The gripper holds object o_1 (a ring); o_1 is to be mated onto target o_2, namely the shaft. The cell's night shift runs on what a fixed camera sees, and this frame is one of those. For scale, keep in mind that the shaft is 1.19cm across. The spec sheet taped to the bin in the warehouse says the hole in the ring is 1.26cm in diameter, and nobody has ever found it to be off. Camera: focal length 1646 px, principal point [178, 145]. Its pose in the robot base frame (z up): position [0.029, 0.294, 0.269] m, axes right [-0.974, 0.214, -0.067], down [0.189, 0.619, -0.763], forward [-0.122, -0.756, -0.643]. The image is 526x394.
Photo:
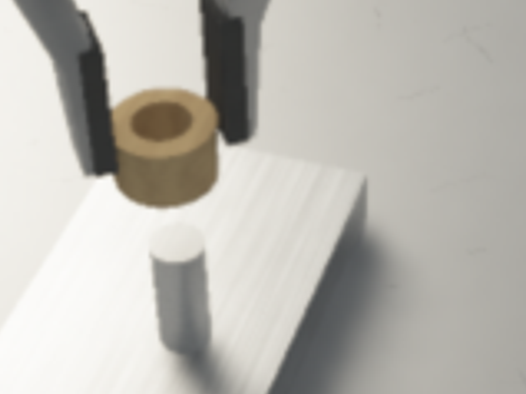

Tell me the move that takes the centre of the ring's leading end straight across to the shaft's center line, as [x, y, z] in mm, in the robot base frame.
[-0.2, 3.9, 0.0]

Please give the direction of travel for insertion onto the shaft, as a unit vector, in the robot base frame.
[0.00, 0.00, -1.00]

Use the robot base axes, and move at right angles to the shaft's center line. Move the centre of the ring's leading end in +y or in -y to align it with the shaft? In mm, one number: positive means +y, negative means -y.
3.9

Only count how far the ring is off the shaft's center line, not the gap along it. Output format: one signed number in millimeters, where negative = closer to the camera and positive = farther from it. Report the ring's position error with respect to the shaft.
3.9

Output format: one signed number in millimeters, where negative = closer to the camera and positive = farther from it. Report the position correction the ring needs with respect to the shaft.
-3.9

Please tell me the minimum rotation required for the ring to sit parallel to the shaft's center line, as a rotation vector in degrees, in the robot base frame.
[0, 0, 0]

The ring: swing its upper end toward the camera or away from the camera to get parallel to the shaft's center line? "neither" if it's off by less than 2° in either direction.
neither

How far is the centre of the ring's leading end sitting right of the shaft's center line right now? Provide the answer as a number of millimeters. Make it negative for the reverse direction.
-0.8

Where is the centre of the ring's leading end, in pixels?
[166, 174]

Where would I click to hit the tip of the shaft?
[176, 242]

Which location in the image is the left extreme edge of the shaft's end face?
[148, 244]

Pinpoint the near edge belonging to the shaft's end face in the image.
[178, 261]

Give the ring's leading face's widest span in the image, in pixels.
107 px

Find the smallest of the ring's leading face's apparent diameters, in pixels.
70 px

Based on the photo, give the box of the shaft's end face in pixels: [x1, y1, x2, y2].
[148, 222, 205, 261]

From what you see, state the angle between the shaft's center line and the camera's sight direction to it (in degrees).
47°

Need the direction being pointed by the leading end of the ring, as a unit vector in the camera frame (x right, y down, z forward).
[0.07, 0.76, 0.64]

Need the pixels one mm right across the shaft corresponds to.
4.8

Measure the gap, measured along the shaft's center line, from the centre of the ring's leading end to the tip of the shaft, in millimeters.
15.4 mm

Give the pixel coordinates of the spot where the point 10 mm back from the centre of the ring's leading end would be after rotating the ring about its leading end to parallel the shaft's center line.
[162, 136]

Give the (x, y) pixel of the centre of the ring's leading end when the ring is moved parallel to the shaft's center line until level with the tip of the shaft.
[171, 229]
